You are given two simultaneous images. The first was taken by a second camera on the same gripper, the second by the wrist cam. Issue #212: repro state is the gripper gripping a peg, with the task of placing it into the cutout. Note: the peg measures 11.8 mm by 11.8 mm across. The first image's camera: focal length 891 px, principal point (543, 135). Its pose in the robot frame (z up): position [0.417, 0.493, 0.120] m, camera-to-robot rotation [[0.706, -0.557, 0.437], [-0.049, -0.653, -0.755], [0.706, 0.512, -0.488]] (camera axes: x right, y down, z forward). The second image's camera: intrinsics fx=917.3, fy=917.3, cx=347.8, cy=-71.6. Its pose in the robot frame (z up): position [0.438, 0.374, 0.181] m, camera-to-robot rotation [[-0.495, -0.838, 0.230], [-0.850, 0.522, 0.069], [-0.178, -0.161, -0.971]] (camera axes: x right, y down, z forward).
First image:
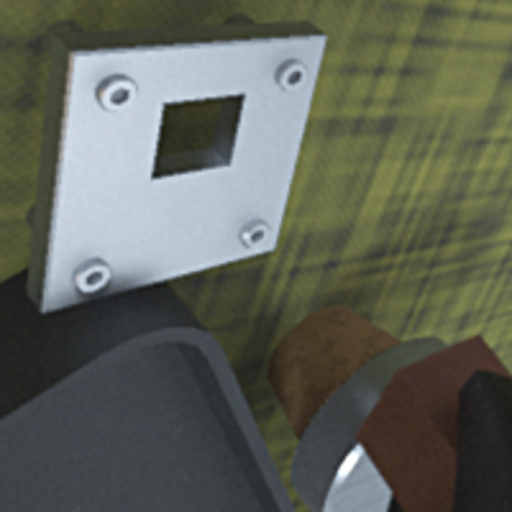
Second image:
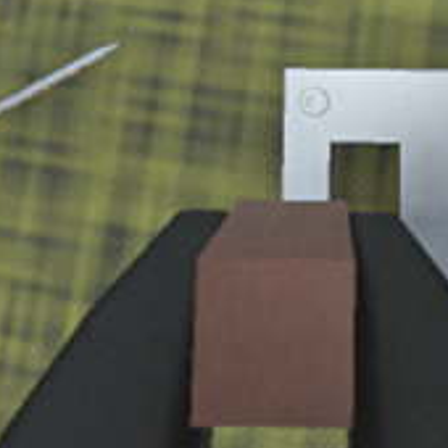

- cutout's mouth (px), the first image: (198, 136)
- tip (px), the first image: (417, 384)
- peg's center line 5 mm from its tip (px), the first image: (445, 421)
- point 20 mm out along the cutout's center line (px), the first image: (281, 217)
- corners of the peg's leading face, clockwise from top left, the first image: (396, 370), (479, 333), (436, 396), (354, 437)
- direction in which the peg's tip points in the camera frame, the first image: [-0.63, -0.67, 0.40]
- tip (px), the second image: (291, 254)
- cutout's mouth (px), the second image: (364, 178)
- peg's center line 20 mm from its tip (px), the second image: (283, 298)
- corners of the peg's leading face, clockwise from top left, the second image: (240, 199), (345, 200), (344, 311), (236, 310)
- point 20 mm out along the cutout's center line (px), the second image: (342, 193)
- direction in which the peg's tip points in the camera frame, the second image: [-0.02, 0.16, 0.99]
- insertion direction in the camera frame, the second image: [0.18, 0.16, 0.97]
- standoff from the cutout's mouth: 51 mm
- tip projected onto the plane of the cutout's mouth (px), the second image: (364, 198)
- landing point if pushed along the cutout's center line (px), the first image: (177, 139)

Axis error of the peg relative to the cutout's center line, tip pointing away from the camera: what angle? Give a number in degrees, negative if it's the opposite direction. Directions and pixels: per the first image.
-8.4

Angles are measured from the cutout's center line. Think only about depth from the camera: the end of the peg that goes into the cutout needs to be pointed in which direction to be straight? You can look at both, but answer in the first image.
Away from the camera

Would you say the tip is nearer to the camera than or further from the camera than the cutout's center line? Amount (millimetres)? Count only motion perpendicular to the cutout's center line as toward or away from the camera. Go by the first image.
2 mm nearer

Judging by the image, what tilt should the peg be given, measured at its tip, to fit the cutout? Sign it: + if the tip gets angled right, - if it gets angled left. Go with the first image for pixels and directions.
-7.9°

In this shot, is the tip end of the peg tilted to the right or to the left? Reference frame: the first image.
It's tilted to the right.

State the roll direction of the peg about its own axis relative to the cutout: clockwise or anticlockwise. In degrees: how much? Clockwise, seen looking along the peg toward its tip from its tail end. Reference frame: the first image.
0.0°

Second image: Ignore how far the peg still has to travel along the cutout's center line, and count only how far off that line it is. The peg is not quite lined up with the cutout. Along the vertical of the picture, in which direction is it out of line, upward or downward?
Downward

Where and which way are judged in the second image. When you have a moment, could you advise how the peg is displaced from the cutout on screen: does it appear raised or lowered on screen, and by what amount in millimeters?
Lowered, 3 mm
